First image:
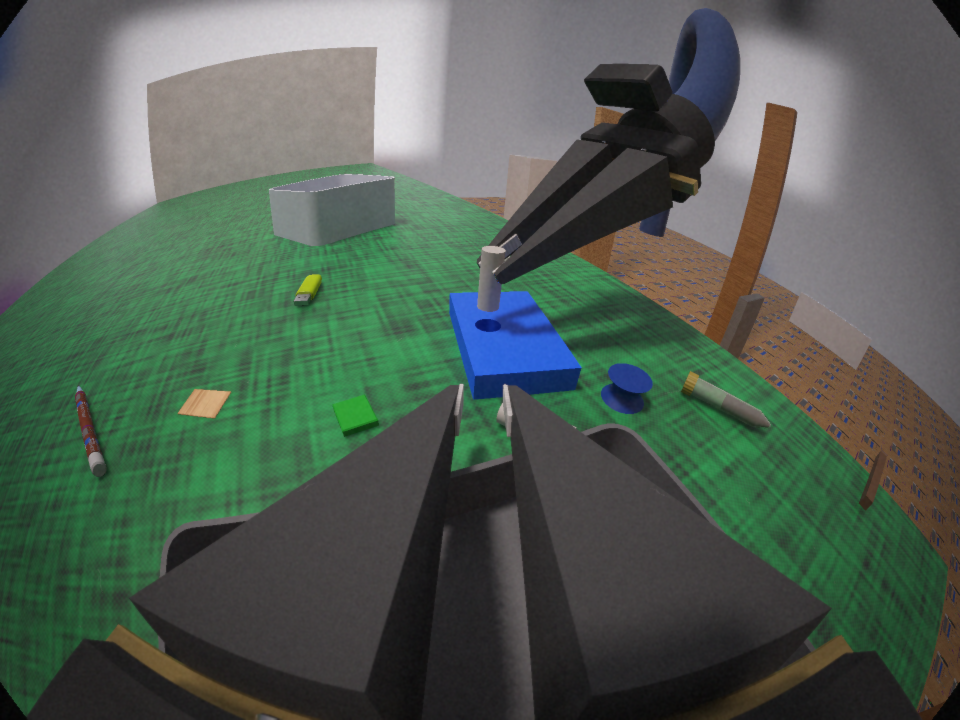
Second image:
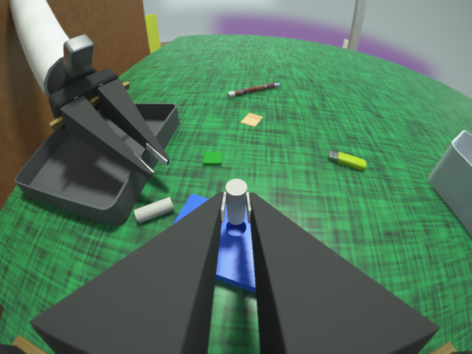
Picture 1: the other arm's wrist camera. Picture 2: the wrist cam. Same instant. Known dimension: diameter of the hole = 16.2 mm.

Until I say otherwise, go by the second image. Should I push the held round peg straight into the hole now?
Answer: Not yet. Move the held round peg 0.0012 m toward the viewer. Then guide it straight in.
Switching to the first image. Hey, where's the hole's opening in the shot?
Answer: [488, 325]
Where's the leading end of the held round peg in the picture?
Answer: [488, 306]
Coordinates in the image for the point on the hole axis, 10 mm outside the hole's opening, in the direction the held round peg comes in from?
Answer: [489, 310]
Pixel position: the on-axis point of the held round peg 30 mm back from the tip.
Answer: [492, 259]
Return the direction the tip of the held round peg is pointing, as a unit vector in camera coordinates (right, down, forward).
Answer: [-0.08, 0.81, 0.58]
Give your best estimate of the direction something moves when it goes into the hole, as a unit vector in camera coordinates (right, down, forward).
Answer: [-0.07, 0.81, 0.58]
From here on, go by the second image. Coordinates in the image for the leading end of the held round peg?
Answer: [236, 217]
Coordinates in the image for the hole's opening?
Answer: [236, 227]
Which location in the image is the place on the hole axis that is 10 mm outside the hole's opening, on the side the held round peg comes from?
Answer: [236, 220]
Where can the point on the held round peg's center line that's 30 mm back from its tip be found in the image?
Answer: [236, 192]
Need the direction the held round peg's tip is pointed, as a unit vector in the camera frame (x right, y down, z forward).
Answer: [0.00, 0.66, 0.75]
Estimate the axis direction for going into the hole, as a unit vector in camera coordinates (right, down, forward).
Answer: [0.00, 0.67, 0.74]
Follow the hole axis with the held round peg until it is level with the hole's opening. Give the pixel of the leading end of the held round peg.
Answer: [236, 225]
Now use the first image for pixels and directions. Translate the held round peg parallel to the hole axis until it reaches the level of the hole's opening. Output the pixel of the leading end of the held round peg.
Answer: [486, 325]
